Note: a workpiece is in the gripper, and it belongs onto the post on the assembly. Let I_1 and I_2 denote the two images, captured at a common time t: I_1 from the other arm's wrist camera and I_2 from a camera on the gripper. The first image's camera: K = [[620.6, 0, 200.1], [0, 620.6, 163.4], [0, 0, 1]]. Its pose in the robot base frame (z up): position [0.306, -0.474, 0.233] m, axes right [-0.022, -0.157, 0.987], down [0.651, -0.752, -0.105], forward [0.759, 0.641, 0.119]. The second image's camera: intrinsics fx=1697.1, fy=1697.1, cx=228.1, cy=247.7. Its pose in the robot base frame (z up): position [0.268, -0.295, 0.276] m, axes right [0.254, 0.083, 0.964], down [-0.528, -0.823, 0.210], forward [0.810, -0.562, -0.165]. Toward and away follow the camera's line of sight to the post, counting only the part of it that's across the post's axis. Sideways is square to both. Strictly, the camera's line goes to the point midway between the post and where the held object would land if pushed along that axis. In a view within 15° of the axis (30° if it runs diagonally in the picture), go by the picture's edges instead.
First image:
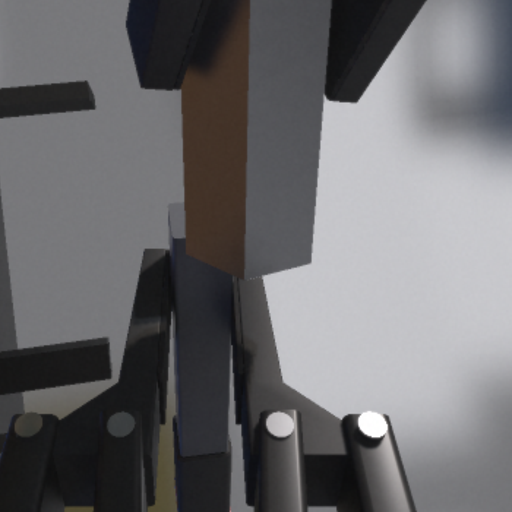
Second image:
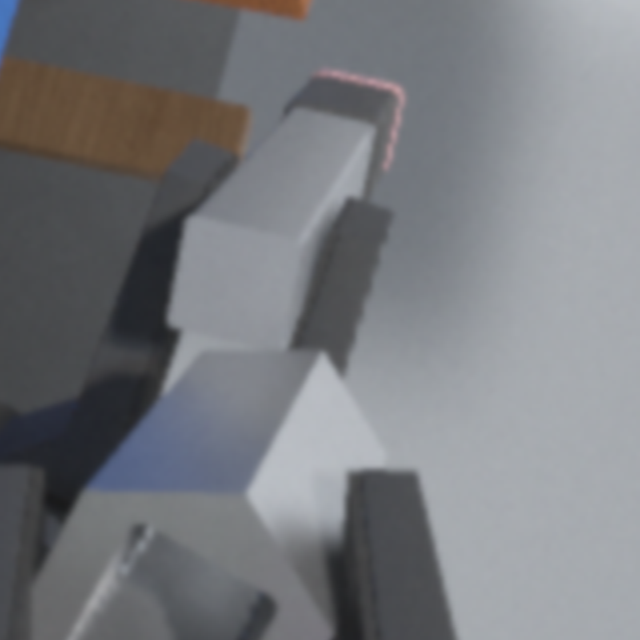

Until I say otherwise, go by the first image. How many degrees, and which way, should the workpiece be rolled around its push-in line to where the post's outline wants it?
16° counterclockwise.

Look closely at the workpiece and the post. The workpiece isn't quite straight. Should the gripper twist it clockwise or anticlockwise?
anticlockwise

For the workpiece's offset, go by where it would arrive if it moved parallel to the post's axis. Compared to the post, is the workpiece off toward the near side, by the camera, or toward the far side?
Toward the near side, 14 mm.

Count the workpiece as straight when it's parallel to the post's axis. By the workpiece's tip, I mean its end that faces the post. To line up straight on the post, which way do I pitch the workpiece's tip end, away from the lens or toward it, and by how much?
Away from the lens, 4°
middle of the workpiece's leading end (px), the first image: (250, 240)
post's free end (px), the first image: (200, 217)
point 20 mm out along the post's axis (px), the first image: (199, 133)
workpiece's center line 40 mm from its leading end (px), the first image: (255, 26)
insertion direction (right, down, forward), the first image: [0.01, 0.86, 0.51]
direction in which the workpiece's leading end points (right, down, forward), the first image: [0.01, 0.90, 0.44]
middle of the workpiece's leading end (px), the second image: (265, 452)
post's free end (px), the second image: (234, 284)
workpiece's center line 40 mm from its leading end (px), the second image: (191, 590)
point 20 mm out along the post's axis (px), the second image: (195, 339)
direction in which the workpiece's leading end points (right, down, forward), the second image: [0.18, -0.17, 0.97]
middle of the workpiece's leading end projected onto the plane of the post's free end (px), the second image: (274, 434)
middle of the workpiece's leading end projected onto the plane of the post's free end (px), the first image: (249, 262)
